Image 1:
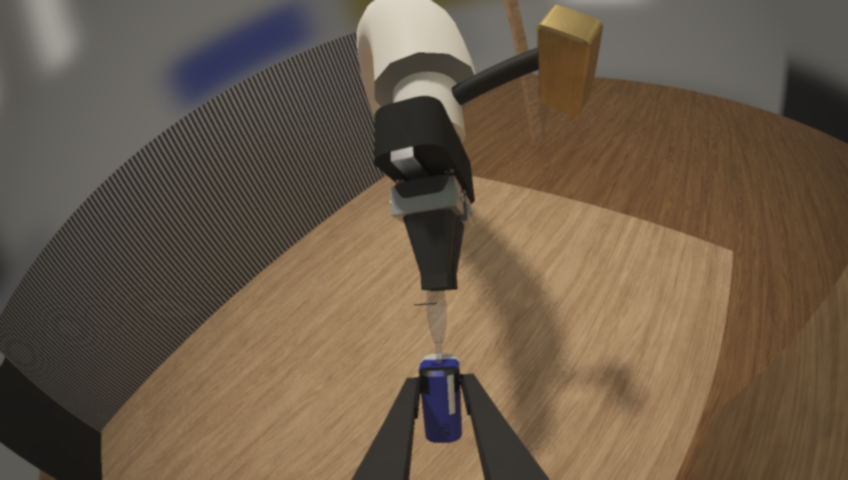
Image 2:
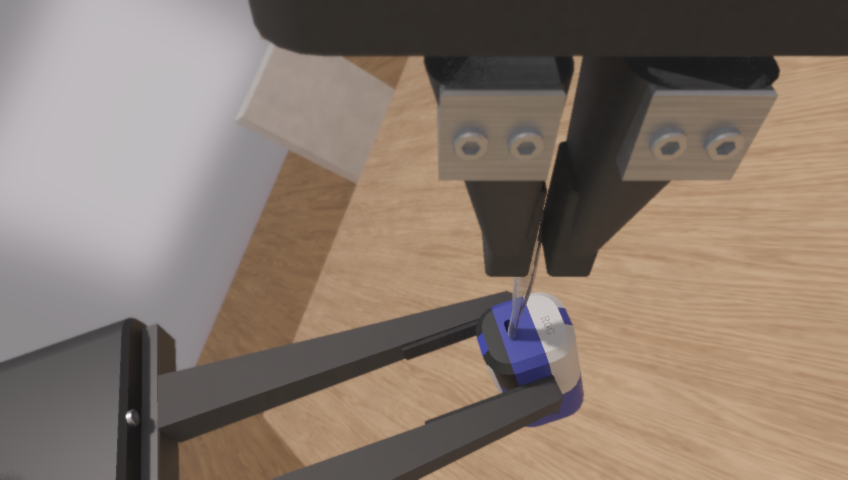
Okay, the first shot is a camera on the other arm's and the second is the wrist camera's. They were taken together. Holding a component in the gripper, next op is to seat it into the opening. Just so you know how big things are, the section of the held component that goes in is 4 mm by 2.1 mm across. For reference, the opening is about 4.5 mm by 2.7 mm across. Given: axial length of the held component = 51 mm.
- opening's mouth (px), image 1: x=435, y=364
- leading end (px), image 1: x=439, y=363
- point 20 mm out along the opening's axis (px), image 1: x=432, y=331
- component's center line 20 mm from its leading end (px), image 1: x=437, y=328
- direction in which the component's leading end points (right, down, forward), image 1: [0.06, 0.98, -0.20]
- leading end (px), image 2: x=511, y=333
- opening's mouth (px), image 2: x=509, y=326
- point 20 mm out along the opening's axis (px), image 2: x=497, y=292
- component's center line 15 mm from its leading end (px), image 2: x=518, y=304
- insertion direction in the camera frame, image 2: [0.27, 0.56, 0.78]
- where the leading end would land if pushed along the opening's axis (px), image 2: x=511, y=334
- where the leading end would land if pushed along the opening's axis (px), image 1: x=439, y=364
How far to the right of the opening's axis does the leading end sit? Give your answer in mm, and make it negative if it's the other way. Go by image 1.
3
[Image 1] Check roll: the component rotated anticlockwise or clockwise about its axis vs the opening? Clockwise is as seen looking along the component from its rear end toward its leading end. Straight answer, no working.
clockwise
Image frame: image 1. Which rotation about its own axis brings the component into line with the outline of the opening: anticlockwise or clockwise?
anticlockwise
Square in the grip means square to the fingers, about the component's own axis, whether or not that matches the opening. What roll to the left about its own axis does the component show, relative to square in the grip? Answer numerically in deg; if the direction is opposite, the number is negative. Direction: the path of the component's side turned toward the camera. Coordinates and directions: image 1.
6.3
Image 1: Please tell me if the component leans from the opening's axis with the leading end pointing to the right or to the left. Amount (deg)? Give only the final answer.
0.8 degrees left
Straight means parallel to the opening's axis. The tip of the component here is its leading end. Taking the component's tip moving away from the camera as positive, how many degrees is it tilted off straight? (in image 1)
-16.0°
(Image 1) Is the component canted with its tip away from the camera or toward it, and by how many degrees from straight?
Tip toward the camera, 16.0°
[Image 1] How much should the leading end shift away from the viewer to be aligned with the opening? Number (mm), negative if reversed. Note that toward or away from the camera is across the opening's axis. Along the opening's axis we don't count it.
0
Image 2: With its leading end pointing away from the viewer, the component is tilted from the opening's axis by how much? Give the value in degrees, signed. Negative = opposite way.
-0.9
